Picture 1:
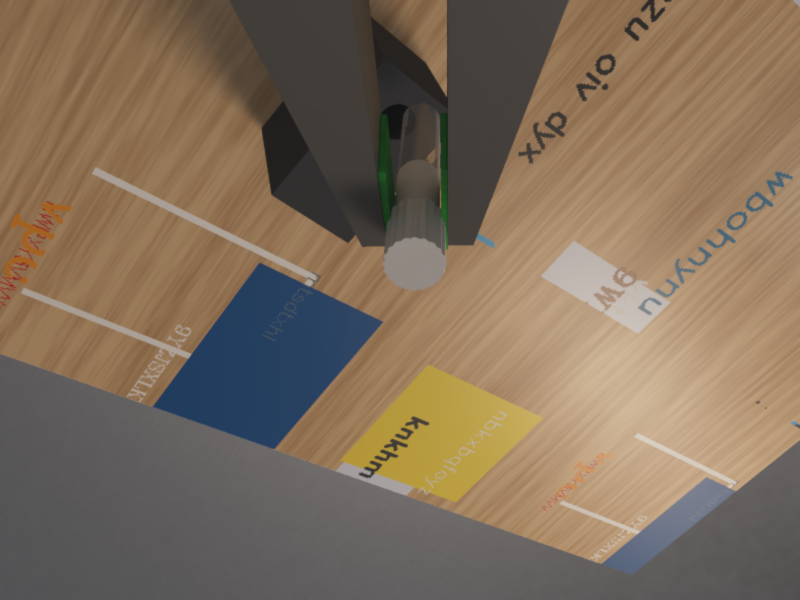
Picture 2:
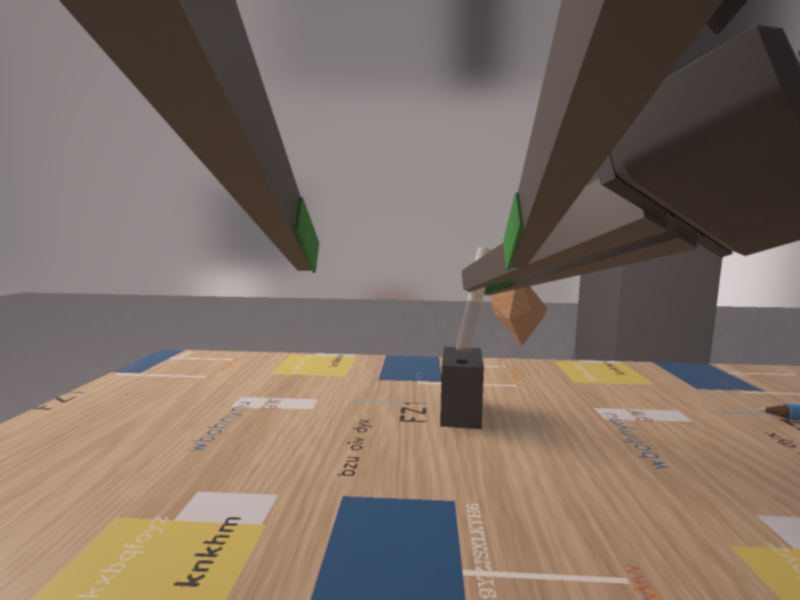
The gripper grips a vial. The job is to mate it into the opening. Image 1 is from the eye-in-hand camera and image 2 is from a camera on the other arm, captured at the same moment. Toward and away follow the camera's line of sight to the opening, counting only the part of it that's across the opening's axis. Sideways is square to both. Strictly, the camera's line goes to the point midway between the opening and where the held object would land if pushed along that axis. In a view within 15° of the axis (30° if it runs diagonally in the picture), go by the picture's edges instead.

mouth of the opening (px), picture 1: [396, 122]
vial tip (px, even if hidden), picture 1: [421, 119]
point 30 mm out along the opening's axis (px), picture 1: [422, 177]
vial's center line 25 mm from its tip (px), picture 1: [419, 164]
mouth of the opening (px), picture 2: [462, 361]
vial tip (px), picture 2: [462, 350]
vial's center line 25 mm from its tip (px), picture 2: [471, 312]
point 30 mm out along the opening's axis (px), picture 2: [464, 316]
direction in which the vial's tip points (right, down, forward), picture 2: [-0.23, 0.97, 0.05]
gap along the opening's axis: 8.8 mm
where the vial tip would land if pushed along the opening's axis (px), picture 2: [462, 364]
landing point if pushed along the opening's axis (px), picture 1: [413, 104]
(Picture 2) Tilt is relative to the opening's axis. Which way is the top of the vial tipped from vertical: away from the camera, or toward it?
away
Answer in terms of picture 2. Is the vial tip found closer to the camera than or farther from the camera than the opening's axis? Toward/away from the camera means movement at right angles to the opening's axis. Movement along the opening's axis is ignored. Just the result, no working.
closer
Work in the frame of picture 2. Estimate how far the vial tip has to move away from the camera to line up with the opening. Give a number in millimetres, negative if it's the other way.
6.2
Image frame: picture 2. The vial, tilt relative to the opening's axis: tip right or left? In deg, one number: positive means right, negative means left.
-11
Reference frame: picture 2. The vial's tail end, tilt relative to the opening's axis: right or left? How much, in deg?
11° right
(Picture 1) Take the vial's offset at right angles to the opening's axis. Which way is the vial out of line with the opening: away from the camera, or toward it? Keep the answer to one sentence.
It is out of line toward the camera.
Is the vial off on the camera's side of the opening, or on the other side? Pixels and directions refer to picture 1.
the camera's side
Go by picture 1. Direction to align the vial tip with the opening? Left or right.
left
